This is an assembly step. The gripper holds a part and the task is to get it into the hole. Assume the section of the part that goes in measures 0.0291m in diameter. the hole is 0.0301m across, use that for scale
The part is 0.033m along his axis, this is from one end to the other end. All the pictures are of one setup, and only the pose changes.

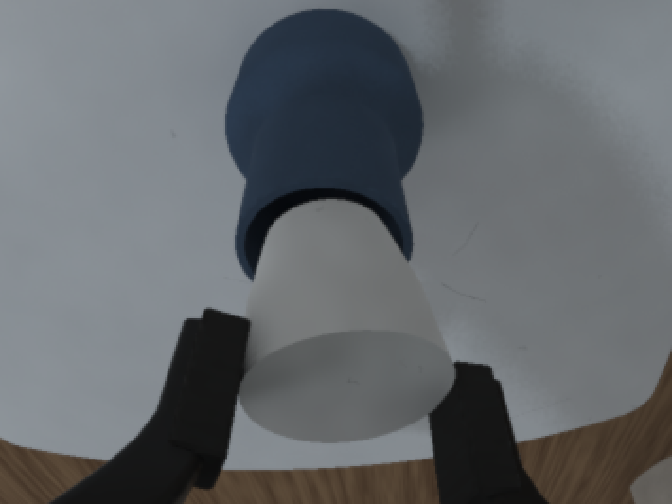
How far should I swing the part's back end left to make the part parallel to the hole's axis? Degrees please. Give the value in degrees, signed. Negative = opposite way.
+5
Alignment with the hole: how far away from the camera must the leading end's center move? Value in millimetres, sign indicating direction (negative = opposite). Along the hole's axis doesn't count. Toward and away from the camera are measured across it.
+2
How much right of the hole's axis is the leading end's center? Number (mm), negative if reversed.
+1
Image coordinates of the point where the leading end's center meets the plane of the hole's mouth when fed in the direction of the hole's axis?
[326, 242]
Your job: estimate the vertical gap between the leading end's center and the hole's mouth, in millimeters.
1 mm

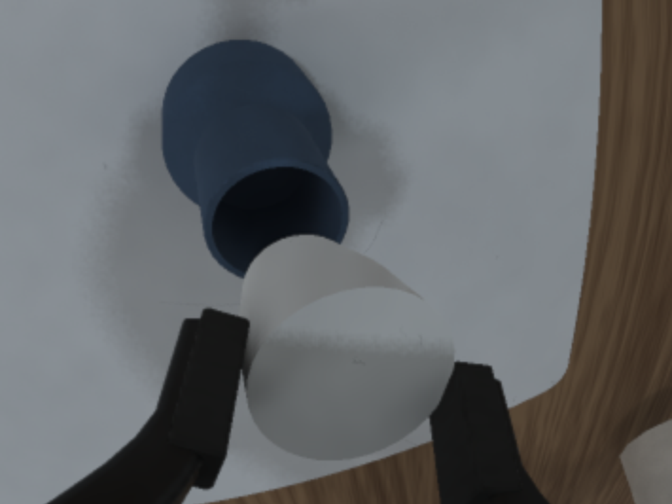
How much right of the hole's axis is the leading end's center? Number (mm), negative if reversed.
0
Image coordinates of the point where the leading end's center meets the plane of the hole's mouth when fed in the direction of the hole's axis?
[277, 225]
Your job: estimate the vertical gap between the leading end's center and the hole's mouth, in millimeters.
24 mm

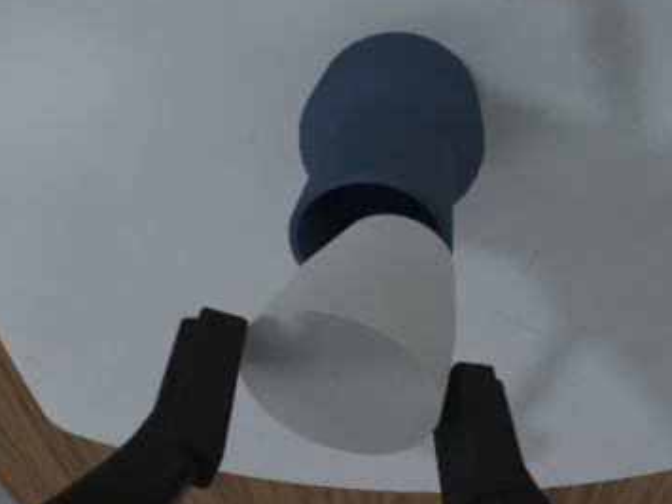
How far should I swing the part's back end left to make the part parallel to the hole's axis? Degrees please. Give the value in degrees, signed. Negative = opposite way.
-10
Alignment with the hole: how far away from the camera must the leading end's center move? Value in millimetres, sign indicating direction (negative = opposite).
+3
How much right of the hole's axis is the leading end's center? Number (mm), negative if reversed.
+6
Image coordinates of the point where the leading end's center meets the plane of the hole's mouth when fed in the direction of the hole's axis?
[398, 238]
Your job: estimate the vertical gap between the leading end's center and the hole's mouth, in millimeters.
9 mm

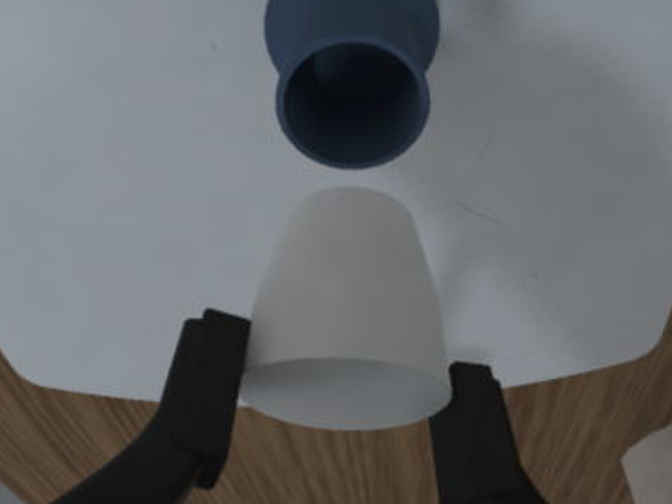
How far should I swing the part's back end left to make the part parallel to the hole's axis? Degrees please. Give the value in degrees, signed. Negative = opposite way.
-2
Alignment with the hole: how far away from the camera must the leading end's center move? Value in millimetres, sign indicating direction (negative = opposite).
-9
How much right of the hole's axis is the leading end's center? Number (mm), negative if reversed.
0
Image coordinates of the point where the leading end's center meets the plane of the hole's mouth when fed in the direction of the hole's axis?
[350, 140]
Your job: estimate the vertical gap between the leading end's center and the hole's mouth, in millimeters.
30 mm

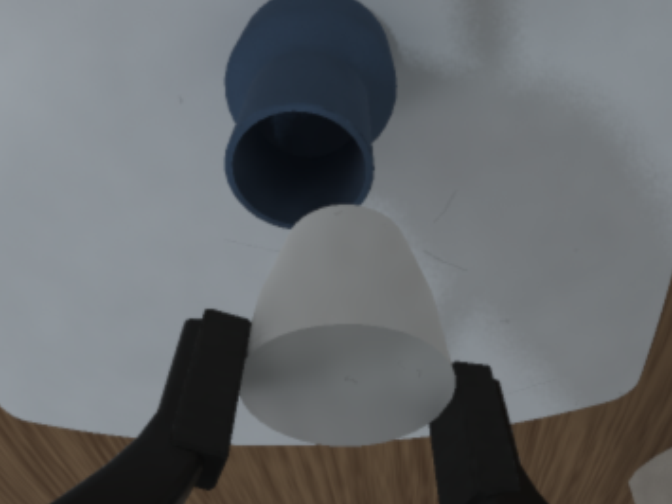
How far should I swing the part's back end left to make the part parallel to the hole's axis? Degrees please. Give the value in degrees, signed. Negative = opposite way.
0
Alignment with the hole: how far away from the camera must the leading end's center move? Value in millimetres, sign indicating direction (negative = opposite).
-2
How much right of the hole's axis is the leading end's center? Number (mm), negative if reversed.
+11
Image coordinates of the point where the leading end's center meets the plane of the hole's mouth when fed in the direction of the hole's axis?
[345, 181]
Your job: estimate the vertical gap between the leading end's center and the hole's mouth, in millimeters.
26 mm

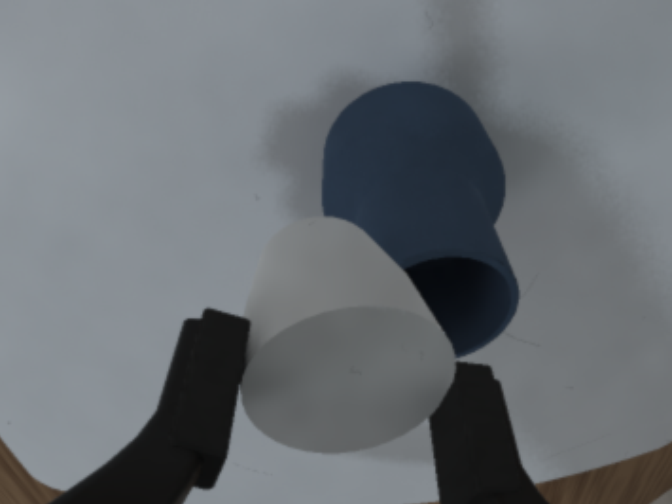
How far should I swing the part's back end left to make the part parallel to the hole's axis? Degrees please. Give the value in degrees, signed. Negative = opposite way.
+10
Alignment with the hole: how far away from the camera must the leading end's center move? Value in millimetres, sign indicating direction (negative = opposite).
+18
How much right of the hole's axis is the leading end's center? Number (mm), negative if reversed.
-23
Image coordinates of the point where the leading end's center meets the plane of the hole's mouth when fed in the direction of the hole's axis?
[318, 260]
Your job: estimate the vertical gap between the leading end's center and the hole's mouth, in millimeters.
2 mm

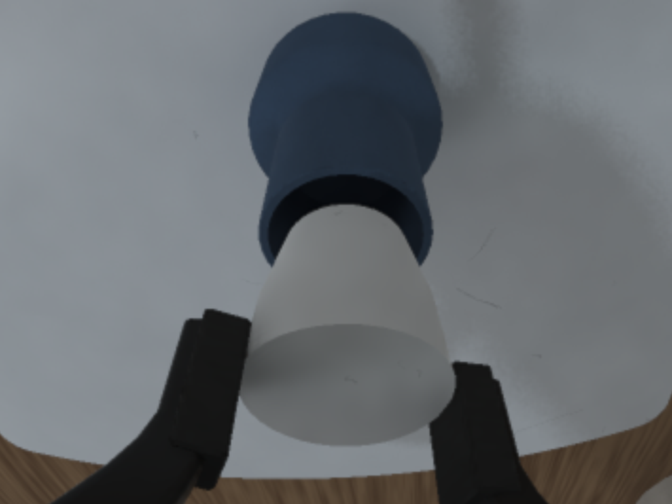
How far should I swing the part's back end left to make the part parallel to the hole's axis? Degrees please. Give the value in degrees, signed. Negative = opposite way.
0
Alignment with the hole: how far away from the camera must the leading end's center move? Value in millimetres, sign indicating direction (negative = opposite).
0
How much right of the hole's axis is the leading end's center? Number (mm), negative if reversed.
0
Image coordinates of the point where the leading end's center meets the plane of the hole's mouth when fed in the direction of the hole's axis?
[345, 239]
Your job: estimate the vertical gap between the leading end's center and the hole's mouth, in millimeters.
4 mm

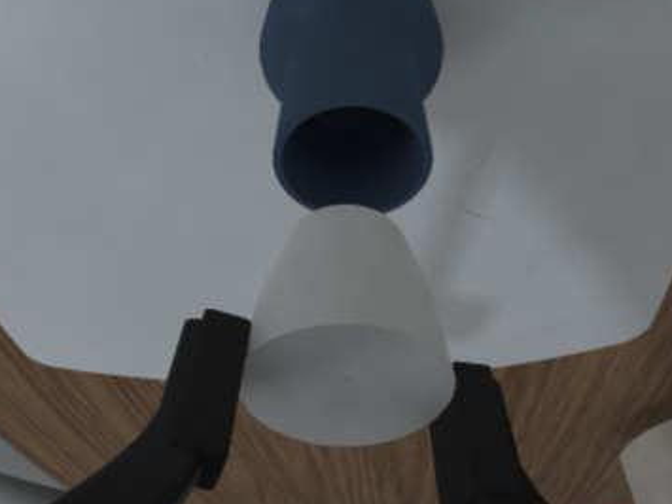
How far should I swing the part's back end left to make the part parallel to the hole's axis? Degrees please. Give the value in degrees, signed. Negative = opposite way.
0
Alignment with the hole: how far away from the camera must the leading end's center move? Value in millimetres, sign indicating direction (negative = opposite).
-4
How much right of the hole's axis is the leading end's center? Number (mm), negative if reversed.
-1
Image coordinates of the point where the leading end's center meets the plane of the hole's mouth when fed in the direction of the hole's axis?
[346, 180]
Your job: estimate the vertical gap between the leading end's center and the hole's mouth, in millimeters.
21 mm
